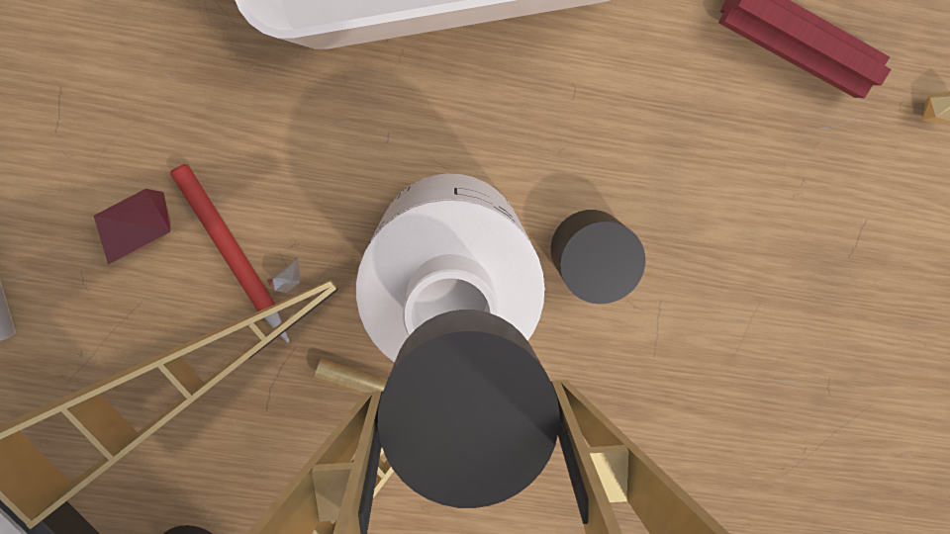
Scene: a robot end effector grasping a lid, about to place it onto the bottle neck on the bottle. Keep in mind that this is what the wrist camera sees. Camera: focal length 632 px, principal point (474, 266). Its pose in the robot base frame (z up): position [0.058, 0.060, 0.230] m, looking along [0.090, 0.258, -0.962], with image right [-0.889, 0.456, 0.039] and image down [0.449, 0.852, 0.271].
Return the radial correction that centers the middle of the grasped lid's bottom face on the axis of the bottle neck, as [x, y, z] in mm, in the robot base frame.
[3.5, -0.8, 0.0]
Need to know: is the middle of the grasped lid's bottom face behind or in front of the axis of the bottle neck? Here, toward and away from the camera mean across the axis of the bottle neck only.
in front
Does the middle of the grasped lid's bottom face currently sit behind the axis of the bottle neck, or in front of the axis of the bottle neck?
in front
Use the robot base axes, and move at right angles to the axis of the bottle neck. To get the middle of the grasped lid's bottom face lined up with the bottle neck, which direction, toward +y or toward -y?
-y
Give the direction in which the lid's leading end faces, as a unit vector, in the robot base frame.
[0.08, 0.17, -0.98]
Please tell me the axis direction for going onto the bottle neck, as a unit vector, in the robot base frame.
[0.00, 0.00, -1.00]
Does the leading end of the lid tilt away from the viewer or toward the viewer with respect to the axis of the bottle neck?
away
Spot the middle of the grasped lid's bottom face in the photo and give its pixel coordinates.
(466, 382)
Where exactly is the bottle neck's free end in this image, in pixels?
(451, 316)
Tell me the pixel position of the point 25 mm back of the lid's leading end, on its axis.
(468, 417)
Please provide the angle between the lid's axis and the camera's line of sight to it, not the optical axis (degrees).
15.4 degrees
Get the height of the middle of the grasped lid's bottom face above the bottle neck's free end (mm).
47 mm
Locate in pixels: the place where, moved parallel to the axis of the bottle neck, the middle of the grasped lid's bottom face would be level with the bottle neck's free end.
(462, 313)
